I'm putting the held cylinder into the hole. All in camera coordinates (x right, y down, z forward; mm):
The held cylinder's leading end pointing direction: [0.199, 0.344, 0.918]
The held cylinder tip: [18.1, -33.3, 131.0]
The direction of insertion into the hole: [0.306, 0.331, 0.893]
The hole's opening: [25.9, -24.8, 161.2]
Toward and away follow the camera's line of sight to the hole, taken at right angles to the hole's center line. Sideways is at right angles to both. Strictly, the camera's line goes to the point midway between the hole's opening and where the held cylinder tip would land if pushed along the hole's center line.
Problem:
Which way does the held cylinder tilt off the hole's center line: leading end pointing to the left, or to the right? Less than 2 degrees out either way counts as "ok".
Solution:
Left

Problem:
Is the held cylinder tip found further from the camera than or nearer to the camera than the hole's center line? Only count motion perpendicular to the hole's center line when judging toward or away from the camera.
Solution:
Nearer

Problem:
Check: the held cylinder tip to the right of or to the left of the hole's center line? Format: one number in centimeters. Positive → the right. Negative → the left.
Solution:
0.15
